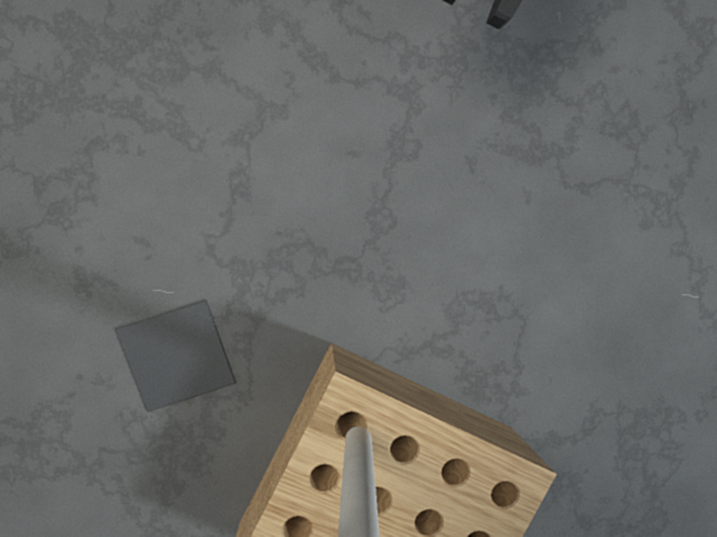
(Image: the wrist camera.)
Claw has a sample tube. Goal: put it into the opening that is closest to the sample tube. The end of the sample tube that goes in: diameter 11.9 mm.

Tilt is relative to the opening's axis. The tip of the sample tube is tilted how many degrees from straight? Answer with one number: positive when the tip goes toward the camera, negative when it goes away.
-7°
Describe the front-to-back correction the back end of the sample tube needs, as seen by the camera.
Leaning away from the camera
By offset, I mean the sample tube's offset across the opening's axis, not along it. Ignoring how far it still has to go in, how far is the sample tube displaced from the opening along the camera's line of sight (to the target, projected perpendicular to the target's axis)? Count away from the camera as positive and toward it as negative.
+4.1 mm
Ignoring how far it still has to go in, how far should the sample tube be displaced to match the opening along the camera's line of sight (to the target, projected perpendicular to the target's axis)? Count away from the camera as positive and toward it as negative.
-4.1 mm
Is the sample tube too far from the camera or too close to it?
Too far from the camera, by 4.1 mm.
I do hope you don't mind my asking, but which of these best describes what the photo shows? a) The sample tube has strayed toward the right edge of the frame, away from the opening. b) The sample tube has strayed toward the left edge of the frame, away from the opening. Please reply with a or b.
a
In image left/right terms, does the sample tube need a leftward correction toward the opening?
Yes
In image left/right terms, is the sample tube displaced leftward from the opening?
No
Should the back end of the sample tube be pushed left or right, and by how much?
Right, 4°
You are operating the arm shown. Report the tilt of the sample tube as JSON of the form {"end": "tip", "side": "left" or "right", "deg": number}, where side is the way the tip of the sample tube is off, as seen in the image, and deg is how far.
{"end": "tip", "side": "right", "deg": 4}
